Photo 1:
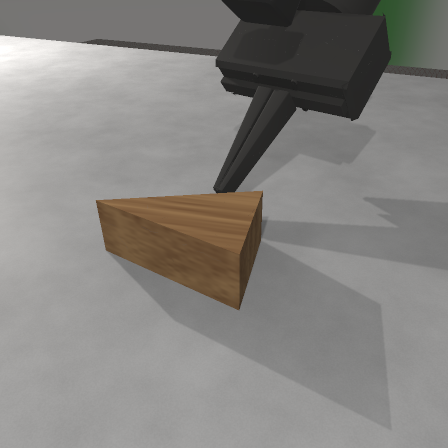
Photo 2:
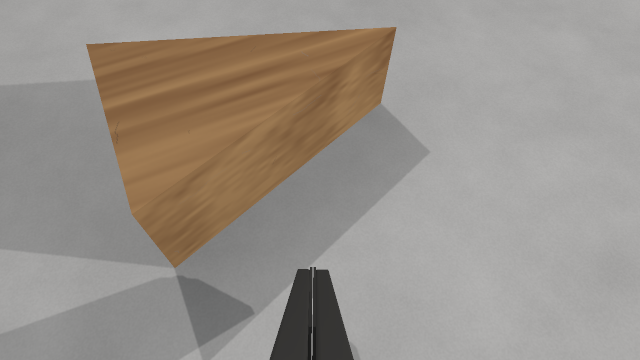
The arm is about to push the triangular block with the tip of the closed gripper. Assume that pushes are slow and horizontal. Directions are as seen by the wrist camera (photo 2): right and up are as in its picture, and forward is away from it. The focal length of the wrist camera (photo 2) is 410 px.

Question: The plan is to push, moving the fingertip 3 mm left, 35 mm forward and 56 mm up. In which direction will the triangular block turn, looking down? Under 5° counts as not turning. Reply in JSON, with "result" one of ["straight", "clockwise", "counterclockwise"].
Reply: {"result": "counterclockwise"}
